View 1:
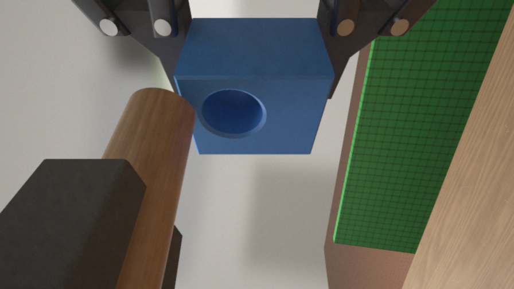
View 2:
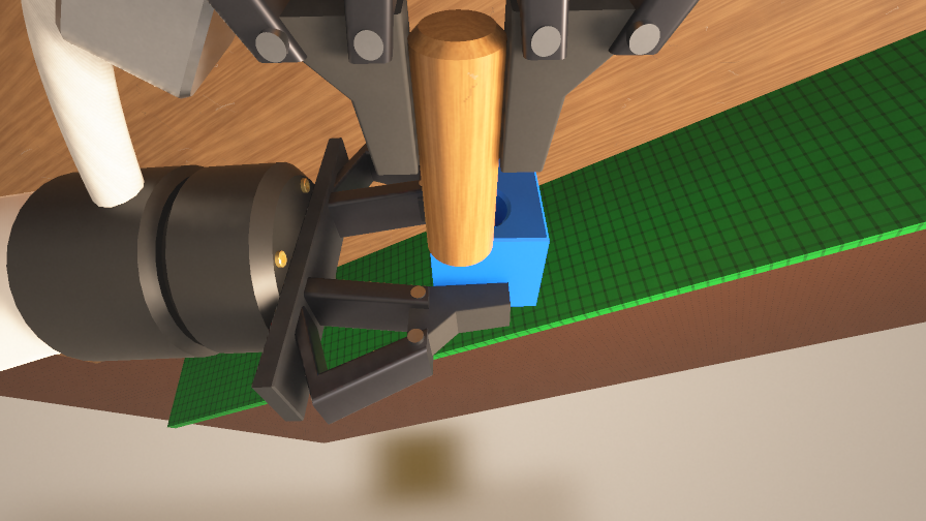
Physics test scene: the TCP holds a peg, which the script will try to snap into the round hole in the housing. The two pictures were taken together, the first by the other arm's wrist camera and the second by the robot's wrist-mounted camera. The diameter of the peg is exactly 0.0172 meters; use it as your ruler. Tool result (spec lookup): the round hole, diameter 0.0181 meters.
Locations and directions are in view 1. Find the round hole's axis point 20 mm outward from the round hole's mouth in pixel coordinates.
(227, 174)

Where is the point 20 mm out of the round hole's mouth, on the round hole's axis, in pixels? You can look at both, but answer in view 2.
(478, 149)

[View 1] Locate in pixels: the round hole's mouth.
(232, 116)

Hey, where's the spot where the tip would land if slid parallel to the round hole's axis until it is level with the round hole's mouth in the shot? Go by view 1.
(166, 103)

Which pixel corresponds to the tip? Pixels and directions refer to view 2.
(460, 246)

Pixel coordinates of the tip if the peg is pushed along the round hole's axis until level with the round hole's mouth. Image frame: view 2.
(460, 251)

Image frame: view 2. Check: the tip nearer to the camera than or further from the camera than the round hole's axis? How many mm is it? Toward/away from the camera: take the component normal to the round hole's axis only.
18.1 mm nearer

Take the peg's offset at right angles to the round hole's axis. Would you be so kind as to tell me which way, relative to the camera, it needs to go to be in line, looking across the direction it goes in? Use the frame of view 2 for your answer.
Away from the camera

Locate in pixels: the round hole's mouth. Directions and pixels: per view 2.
(477, 206)

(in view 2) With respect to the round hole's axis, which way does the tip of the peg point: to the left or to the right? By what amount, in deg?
0°

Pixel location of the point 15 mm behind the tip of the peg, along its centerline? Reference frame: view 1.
(150, 152)

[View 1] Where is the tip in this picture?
(164, 108)
